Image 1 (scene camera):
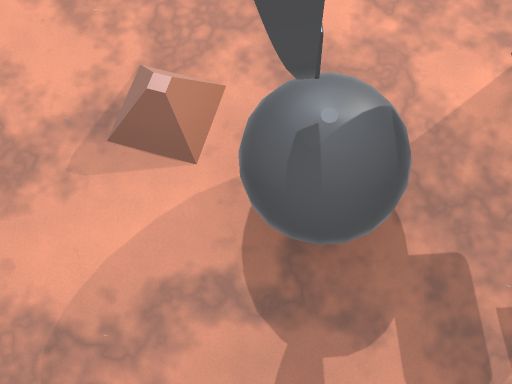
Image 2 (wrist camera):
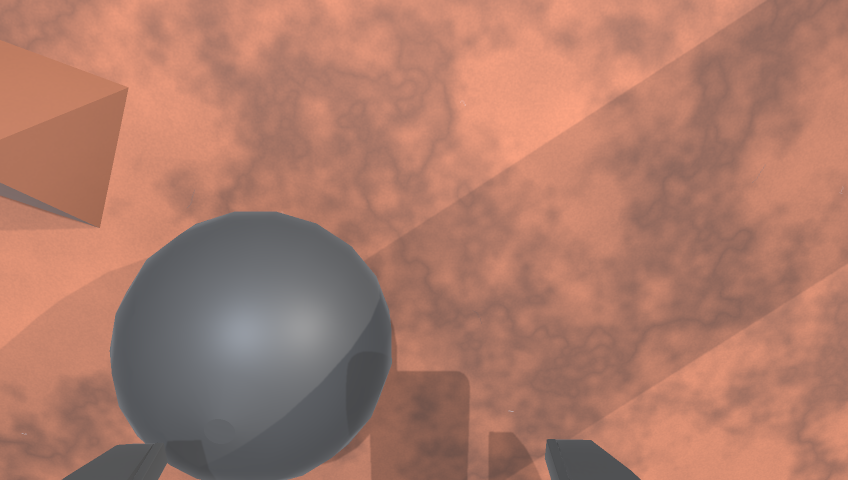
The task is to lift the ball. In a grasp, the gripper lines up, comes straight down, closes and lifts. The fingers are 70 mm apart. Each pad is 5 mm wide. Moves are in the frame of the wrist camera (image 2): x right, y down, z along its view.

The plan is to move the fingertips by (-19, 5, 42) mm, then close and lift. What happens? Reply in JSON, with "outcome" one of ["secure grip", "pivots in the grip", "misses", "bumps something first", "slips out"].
{"outcome": "bumps something first"}
